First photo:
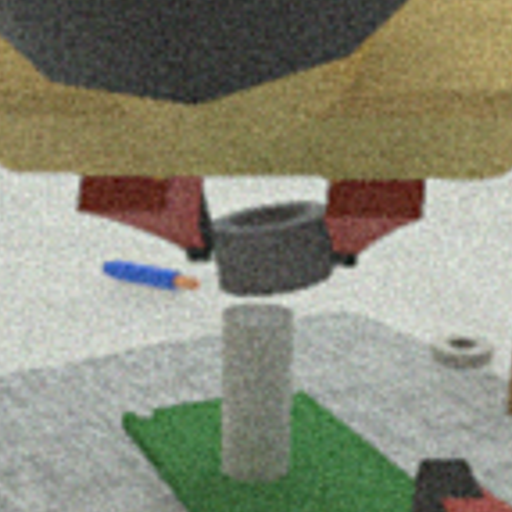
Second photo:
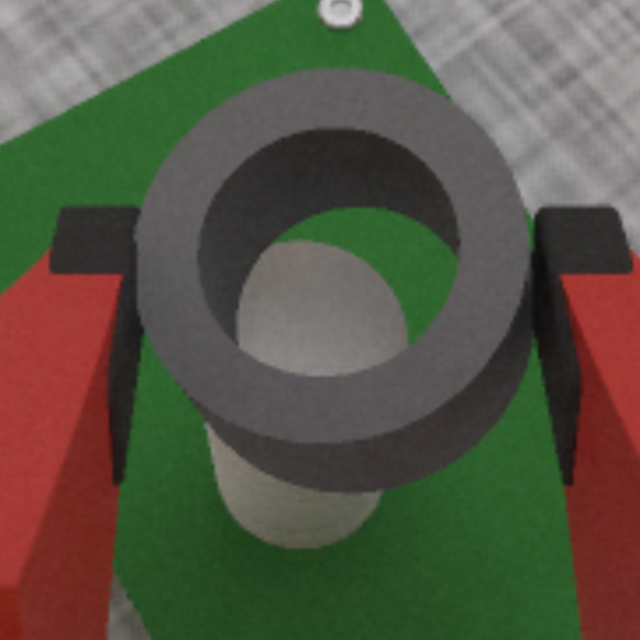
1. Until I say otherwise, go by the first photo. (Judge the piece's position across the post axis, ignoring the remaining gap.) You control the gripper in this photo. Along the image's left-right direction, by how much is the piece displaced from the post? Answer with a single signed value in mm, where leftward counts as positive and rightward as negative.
-4.3 mm

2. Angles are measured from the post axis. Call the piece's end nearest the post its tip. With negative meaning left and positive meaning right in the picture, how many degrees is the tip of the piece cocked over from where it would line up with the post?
8°

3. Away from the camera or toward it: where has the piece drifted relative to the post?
Toward it
